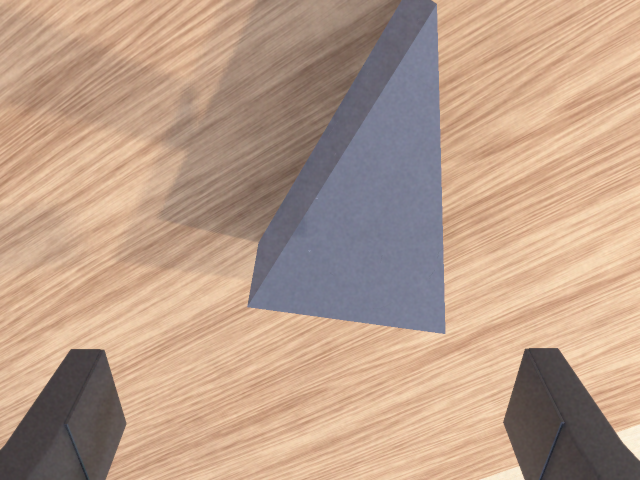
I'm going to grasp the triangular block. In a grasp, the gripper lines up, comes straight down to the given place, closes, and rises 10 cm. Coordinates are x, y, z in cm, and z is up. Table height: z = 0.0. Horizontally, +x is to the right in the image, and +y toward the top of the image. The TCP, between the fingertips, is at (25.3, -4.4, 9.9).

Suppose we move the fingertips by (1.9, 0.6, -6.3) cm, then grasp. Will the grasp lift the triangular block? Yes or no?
Yes

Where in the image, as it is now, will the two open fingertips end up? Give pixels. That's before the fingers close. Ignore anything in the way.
(234, 222) and (510, 222)

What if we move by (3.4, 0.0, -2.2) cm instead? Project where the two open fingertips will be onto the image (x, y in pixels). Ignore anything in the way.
(275, 320) and (614, 320)

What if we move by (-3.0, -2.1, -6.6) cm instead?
(105, 284) and (356, 284)
